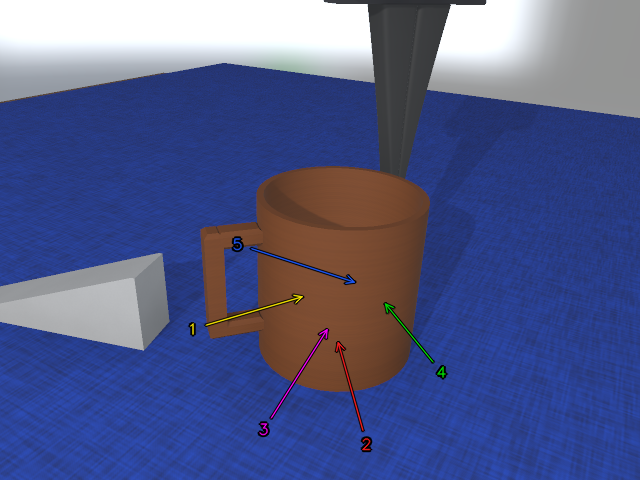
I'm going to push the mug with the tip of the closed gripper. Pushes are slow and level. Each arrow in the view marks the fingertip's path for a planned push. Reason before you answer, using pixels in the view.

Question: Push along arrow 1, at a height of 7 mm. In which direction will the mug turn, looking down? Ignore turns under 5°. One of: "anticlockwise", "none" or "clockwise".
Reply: Center of mass: (327, 284)
Path: (205, 325) to (302, 296)
Looking along the push, its line passes 37 mm left of the center of mass.
Pushing on the left turns it clockwise.
Answer: clockwise
